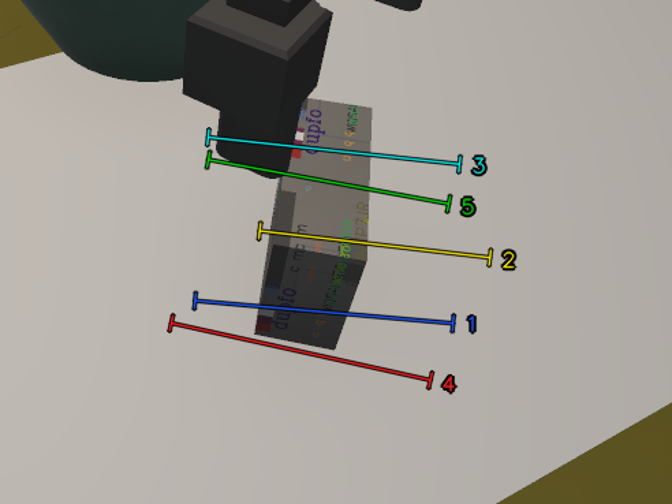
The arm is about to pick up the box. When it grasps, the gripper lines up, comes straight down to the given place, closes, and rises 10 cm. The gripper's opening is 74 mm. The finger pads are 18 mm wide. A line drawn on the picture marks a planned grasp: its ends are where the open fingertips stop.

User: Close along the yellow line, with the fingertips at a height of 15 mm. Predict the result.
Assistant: It's held firmly, and lifts cleanly.
